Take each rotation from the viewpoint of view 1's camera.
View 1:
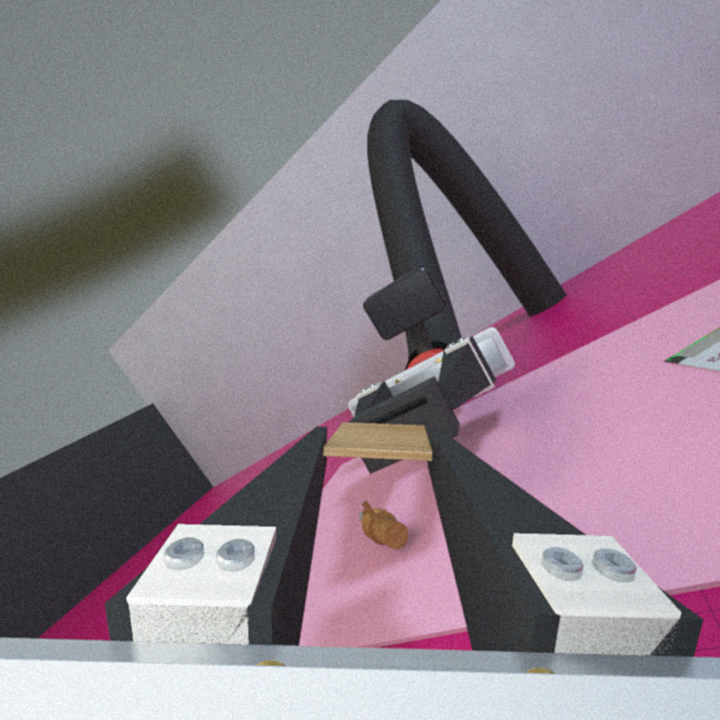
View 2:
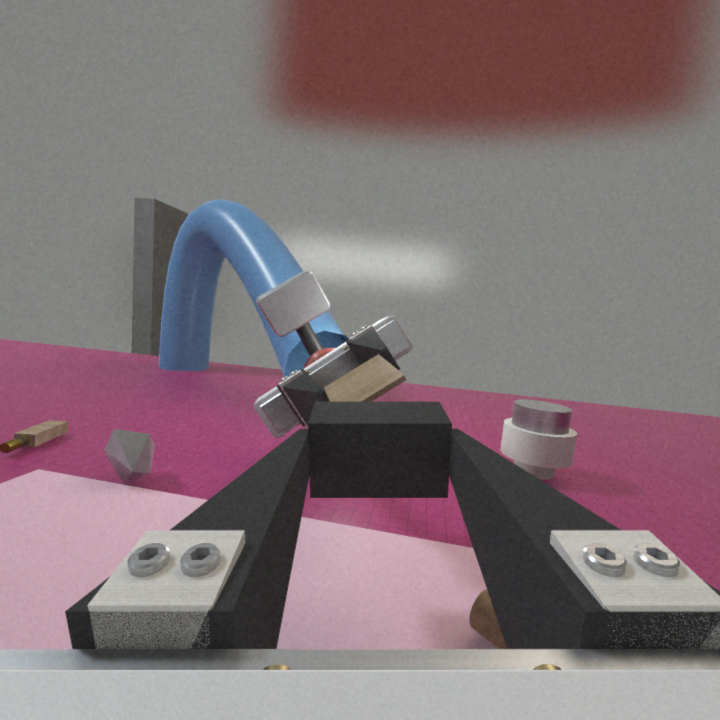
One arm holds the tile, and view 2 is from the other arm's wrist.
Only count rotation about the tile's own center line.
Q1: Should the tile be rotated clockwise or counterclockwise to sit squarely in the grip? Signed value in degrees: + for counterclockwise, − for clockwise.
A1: 0
